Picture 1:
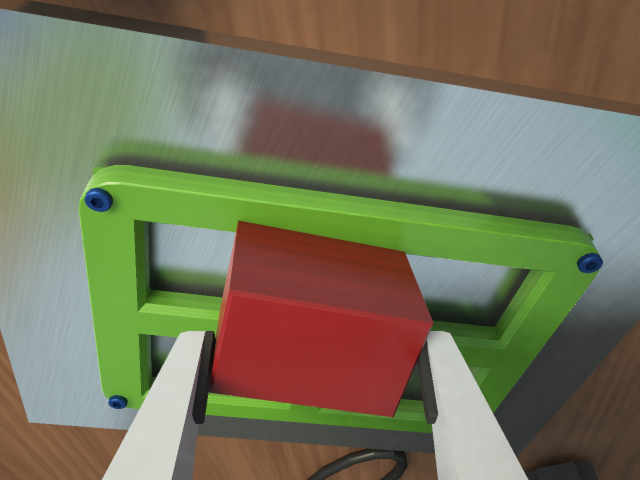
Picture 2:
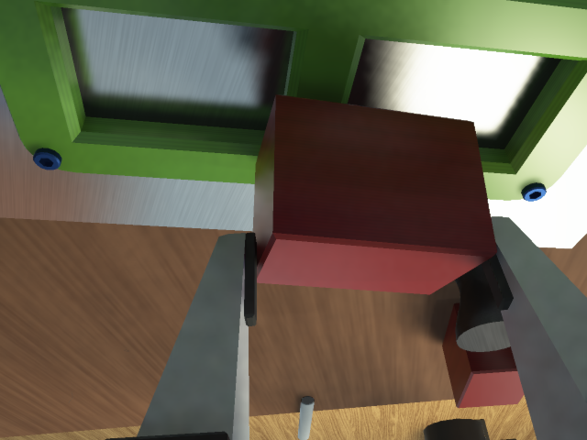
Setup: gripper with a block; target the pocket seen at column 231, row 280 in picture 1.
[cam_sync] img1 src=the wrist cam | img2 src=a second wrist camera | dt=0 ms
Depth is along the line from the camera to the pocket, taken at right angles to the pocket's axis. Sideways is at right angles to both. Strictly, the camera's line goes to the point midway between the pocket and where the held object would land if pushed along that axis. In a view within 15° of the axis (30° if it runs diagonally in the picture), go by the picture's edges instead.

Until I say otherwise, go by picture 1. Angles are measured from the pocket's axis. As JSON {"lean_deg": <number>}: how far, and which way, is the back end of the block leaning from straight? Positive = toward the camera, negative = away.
{"lean_deg": 14}
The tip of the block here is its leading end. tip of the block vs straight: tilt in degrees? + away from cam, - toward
+14°
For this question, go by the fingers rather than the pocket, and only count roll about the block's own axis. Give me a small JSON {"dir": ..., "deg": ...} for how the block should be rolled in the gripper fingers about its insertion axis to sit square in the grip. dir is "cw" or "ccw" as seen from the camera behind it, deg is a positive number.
{"dir": "ccw", "deg": 14}
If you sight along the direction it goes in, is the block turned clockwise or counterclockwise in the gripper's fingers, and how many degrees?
Clockwise, 14 degrees
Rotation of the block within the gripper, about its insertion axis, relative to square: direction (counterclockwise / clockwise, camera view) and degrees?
clockwise, 14°
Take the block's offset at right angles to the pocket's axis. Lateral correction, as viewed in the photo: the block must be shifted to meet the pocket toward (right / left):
Left
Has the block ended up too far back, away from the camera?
No
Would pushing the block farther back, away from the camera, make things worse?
No
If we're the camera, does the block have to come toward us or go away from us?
away from us
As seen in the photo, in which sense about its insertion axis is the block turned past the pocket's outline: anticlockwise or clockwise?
clockwise
